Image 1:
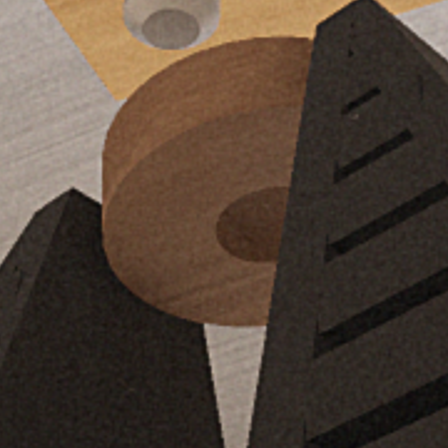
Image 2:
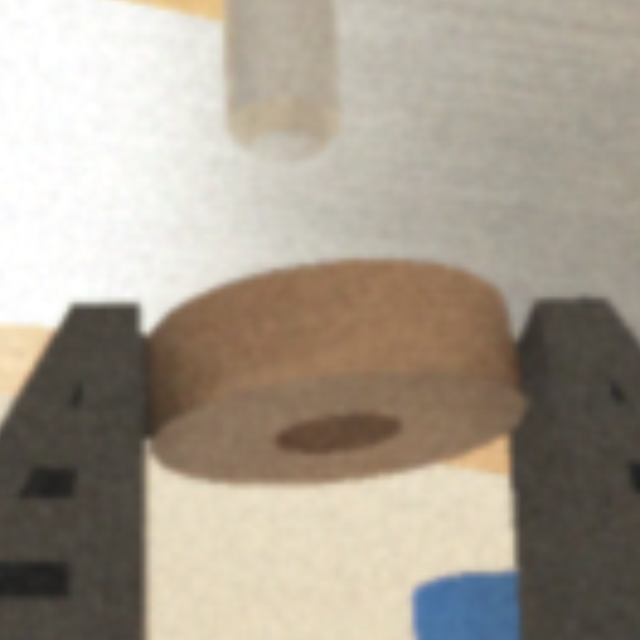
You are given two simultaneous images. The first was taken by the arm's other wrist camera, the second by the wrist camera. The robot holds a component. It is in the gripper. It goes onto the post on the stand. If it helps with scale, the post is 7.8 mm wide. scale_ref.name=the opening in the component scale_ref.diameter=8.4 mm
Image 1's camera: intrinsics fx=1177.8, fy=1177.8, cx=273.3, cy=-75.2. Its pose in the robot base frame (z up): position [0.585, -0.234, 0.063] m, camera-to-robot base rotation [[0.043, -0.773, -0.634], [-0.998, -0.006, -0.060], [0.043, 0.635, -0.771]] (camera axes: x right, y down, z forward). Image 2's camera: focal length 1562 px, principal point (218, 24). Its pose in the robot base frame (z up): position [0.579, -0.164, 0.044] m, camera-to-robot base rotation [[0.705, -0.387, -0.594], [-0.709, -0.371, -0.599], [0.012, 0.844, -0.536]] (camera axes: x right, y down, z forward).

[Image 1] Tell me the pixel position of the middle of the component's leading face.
(263, 151)
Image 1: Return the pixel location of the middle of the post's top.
(171, 29)
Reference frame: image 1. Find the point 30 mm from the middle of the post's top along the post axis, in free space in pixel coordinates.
(158, 382)
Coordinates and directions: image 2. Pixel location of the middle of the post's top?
(284, 147)
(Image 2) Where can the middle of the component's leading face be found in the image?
(324, 329)
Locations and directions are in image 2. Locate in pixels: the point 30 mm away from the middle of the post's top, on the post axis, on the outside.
(303, 633)
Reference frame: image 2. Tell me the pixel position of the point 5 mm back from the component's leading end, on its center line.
(334, 403)
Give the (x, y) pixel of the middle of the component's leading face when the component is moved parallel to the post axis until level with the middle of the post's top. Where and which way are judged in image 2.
(318, 198)
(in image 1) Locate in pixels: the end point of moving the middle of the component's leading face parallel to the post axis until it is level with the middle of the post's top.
(259, 60)
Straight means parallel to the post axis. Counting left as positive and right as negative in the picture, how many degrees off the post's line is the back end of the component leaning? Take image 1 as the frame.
-4.3°
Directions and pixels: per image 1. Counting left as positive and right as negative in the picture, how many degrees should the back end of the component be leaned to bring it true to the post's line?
4.3°
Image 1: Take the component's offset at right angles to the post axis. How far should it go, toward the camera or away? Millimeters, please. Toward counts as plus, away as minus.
+3.6 mm
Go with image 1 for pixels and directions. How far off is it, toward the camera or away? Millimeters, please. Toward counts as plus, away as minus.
-3.6 mm
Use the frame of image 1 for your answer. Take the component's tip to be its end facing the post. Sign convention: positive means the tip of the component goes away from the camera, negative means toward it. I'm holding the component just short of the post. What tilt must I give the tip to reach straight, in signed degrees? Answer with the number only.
-2.1
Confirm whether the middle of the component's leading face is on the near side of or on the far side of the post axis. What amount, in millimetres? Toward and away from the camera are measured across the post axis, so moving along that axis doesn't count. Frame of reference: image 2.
Far side, 7.7 mm
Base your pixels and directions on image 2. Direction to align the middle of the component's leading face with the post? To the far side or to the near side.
Near side
